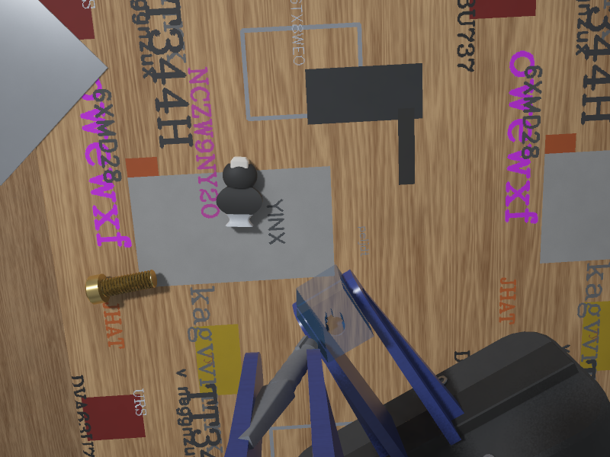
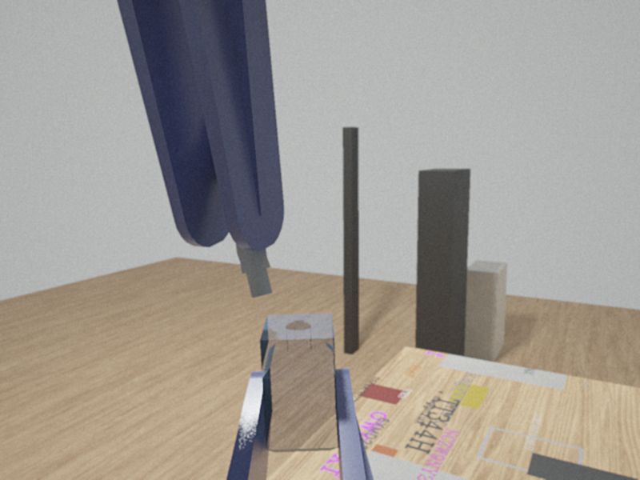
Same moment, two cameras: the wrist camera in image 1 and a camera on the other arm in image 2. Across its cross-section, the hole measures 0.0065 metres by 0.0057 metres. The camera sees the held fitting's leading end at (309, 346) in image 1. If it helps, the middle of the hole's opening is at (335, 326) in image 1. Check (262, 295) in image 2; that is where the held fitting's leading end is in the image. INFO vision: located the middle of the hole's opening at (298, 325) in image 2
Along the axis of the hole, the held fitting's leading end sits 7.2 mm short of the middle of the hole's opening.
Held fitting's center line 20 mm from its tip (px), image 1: (289, 375)
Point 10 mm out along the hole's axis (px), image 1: (338, 341)
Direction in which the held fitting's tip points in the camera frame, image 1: [0.28, -0.14, 0.95]
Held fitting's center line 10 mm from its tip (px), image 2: (252, 254)
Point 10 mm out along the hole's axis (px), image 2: (296, 284)
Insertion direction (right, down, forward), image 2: [0.04, 0.99, 0.16]
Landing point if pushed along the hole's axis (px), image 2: (263, 324)
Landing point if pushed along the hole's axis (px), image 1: (309, 335)

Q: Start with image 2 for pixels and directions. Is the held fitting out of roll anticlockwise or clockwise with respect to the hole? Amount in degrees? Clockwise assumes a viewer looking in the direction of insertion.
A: 9° clockwise

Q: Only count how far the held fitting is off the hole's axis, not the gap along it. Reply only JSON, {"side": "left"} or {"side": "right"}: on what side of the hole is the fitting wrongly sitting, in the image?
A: {"side": "left"}

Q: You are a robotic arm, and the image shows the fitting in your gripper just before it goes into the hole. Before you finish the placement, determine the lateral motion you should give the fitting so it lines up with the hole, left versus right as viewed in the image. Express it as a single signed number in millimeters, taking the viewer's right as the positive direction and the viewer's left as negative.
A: +8.1 mm

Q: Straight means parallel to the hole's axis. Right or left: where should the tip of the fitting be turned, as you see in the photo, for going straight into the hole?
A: left

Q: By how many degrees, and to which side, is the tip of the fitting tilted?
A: 11° to the right

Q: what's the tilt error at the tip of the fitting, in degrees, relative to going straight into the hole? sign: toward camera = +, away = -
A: +13°

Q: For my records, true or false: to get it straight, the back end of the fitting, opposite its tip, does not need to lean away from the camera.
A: True

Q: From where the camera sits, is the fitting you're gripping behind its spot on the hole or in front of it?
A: Behind

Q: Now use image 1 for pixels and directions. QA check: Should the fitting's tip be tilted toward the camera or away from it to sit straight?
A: The tip should be tilted 6° toward the camera.

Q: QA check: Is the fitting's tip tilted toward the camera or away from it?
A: The tip is tilted 6° away from the camera.
